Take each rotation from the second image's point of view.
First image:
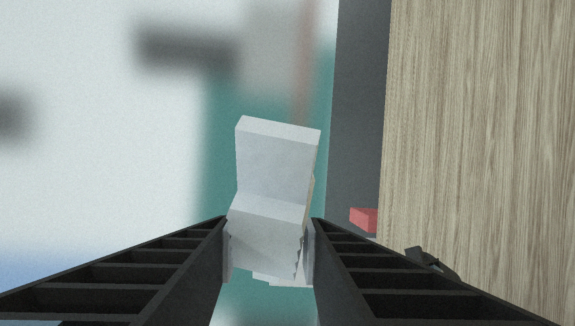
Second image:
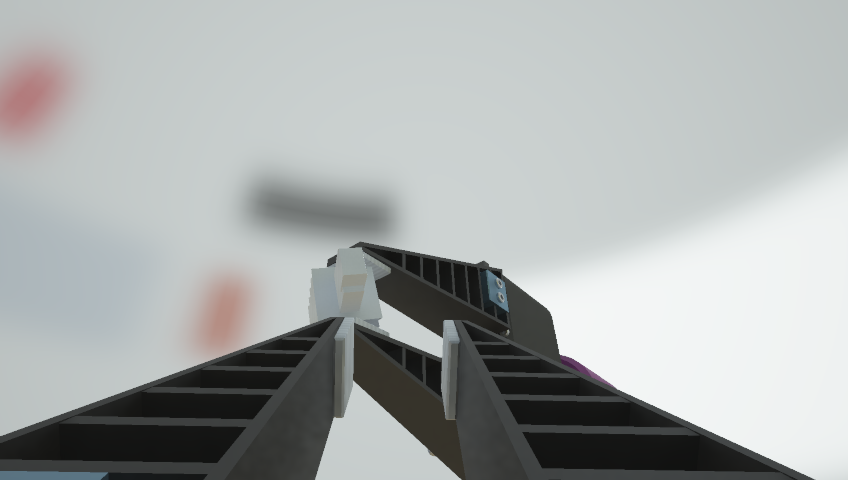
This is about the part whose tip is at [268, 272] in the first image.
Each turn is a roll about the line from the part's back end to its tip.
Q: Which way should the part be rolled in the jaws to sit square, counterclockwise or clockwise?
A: Clockwise
